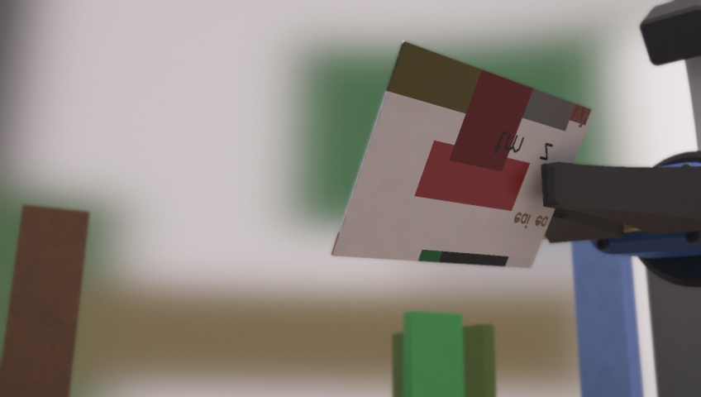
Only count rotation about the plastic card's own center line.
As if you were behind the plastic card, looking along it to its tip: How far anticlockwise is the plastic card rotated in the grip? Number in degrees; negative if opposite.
28
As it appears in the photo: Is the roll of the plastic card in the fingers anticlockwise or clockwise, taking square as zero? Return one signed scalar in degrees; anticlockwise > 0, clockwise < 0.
-28
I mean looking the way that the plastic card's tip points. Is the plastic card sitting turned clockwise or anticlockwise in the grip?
anticlockwise
